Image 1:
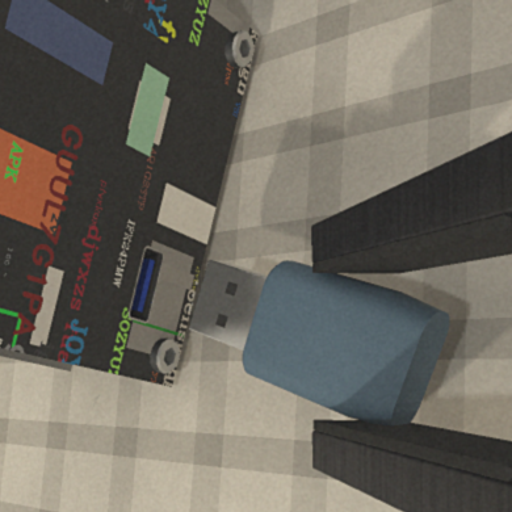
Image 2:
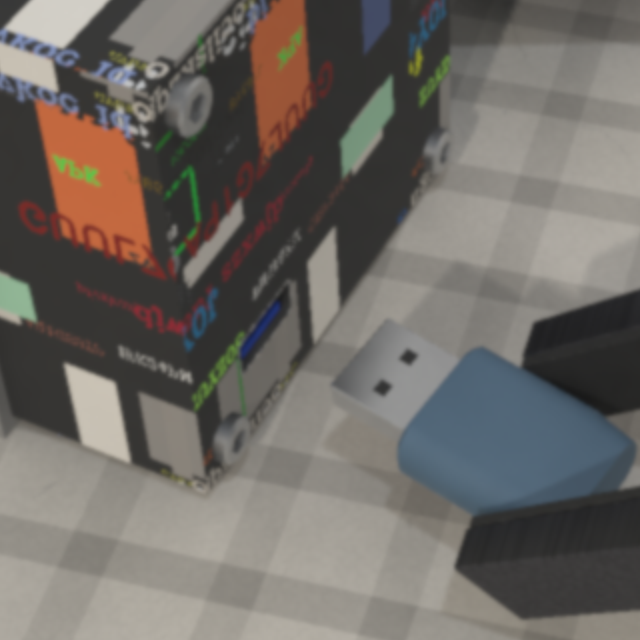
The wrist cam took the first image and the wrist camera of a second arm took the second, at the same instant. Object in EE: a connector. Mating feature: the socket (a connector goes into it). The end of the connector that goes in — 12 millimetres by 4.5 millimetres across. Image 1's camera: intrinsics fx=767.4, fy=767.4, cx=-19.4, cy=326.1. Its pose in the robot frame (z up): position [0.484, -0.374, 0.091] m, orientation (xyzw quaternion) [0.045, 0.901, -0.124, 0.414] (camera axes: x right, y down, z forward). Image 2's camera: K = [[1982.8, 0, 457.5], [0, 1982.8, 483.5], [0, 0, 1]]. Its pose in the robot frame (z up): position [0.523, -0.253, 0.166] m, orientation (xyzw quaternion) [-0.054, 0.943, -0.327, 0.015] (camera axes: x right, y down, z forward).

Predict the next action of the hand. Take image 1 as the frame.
Tilt the connector's back end 10° up in the image, pivoting on its leading end. Twist it 10° clockwise, as seen from its back end. Shift the connector 1.0 mm away from the camera. Then slide it straight in.
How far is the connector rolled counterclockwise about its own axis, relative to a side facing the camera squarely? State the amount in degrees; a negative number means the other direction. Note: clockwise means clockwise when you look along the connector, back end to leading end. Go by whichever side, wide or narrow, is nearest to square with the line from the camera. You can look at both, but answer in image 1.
9
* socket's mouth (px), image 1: (146, 285)
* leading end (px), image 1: (205, 295)
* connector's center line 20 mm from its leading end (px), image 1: (316, 334)
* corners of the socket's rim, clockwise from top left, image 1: (145, 247), (163, 254), (147, 322), (128, 316)
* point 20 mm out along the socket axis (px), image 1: (243, 298)
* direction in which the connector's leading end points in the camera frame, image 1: [-0.59, -0.32, 0.74]
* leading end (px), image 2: (360, 360)
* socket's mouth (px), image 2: (265, 327)
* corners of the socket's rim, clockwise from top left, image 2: (288, 279), (291, 308), (241, 375), (238, 347)
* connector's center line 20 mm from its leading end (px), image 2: (493, 438)
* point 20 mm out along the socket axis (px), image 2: (408, 380)
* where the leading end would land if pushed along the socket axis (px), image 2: (263, 324)
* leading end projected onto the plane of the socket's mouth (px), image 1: (142, 286)
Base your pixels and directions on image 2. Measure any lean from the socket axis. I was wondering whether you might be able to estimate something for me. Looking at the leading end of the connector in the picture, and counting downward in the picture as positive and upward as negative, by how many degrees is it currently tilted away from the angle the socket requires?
-9°
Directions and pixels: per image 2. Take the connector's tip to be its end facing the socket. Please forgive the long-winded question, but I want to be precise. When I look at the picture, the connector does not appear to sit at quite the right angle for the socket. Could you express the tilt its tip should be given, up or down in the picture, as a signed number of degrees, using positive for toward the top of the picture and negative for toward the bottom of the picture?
-9°
